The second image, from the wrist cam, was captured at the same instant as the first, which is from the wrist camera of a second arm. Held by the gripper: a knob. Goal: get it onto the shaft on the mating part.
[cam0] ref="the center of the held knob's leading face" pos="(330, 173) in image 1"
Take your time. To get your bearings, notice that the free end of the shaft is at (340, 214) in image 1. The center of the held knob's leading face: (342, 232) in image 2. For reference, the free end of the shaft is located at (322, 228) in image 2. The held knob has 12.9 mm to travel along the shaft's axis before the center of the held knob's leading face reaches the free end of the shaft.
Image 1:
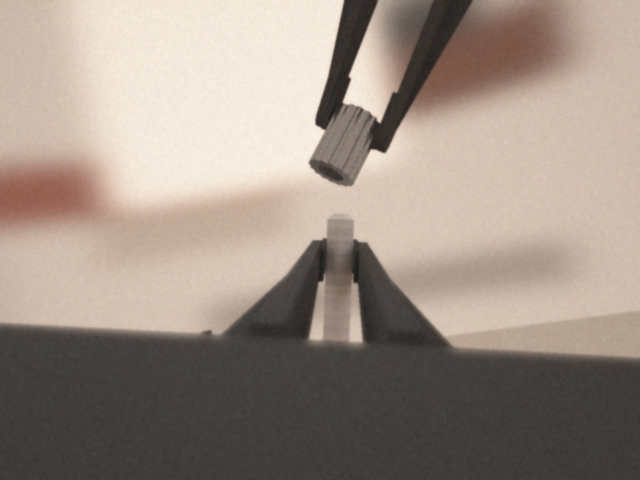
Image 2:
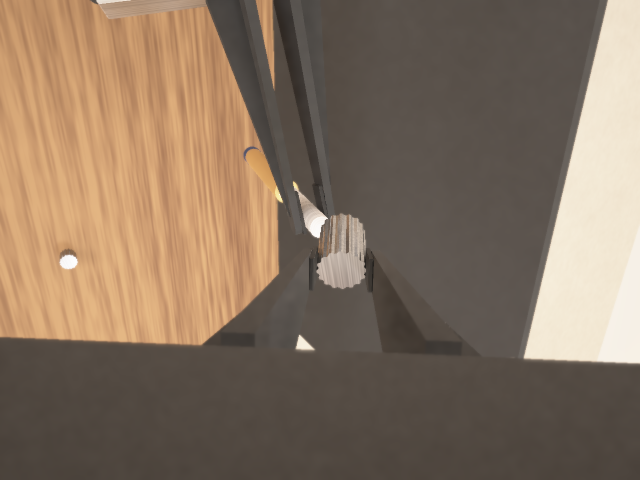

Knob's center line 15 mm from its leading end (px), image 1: (350, 134)
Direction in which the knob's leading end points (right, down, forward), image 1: [-0.45, 0.88, -0.16]
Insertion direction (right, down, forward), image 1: [-0.04, 1.00, 0.03]
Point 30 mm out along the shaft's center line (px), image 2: (351, 259)
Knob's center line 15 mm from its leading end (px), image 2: (341, 258)
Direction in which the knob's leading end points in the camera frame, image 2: [0.06, -0.62, 0.79]
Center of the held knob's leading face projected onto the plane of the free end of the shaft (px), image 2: (330, 220)
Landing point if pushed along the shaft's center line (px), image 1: (329, 213)

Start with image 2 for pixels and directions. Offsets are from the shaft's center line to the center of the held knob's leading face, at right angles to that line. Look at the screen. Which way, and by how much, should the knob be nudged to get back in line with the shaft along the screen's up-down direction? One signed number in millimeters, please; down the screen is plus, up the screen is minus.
+3 mm

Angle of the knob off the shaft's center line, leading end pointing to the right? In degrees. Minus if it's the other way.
21

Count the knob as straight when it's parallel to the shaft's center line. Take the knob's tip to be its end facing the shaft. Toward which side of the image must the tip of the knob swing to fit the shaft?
Left

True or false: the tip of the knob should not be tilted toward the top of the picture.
True

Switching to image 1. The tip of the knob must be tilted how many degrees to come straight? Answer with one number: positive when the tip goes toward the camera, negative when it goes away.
-13°

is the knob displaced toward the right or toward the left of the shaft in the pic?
toward the left
